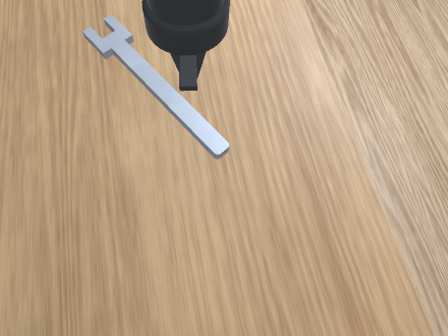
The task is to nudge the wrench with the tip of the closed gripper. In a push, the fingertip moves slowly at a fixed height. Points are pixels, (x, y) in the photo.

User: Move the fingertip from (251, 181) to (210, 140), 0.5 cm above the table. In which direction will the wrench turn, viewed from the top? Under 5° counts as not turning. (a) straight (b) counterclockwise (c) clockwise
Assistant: a
